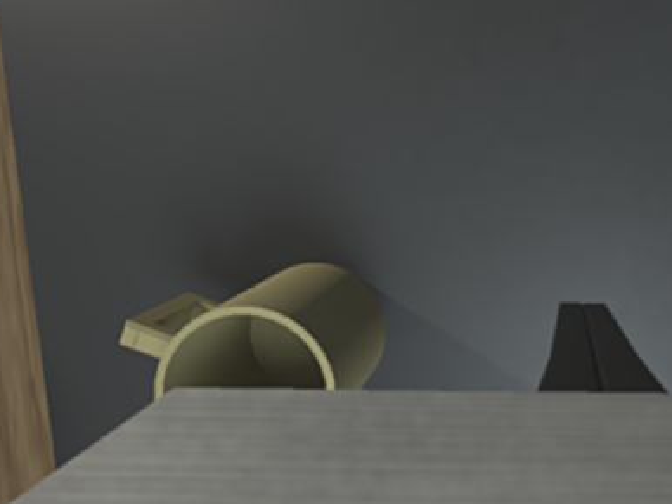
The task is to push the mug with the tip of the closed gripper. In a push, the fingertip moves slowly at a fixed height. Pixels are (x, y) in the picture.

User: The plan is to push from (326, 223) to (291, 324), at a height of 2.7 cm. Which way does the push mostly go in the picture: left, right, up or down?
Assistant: down

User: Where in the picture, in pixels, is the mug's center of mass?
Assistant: (280, 350)

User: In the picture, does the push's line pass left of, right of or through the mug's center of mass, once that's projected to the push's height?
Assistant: Through it

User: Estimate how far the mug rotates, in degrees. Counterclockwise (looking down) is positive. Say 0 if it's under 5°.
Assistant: 0
